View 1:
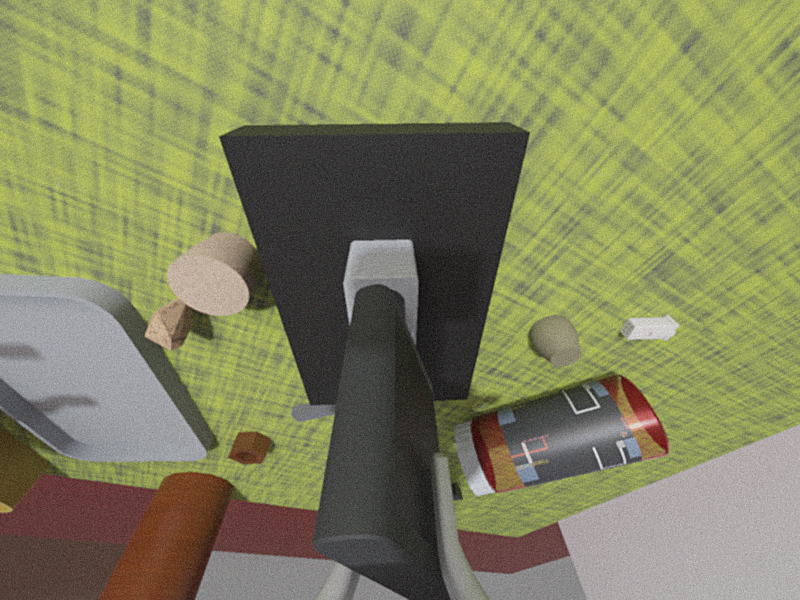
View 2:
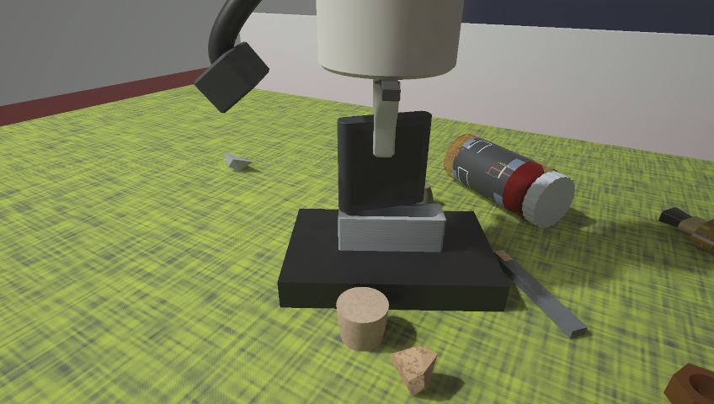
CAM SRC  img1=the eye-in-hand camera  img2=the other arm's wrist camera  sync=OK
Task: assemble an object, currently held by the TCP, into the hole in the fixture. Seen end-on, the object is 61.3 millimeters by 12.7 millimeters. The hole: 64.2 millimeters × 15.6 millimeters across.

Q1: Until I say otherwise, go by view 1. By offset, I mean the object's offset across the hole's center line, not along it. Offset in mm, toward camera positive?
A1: 6.3 mm
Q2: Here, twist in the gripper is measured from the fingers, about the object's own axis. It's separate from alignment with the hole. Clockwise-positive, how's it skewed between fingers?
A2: -17°
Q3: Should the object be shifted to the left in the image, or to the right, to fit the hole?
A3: It should be shifted to the left.
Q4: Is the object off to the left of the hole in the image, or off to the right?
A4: It's off to the right.
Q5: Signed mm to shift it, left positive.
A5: 5.3 mm
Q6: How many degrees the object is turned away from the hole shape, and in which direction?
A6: 17° counterclockwise
